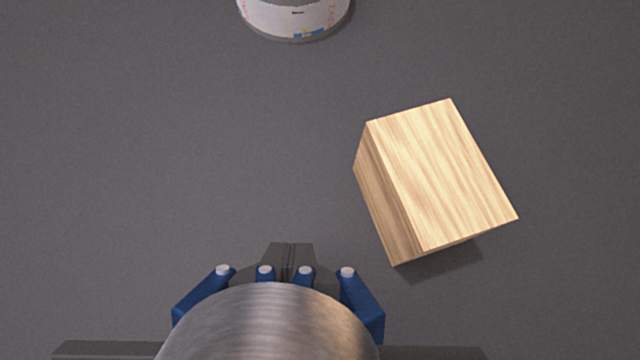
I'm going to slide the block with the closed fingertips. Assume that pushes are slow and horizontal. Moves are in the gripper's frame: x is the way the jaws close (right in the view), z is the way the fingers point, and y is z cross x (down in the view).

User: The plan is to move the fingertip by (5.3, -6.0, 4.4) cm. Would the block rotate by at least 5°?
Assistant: Yes.

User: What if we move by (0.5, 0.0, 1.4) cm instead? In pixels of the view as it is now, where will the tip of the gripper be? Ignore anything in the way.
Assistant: (303, 245)
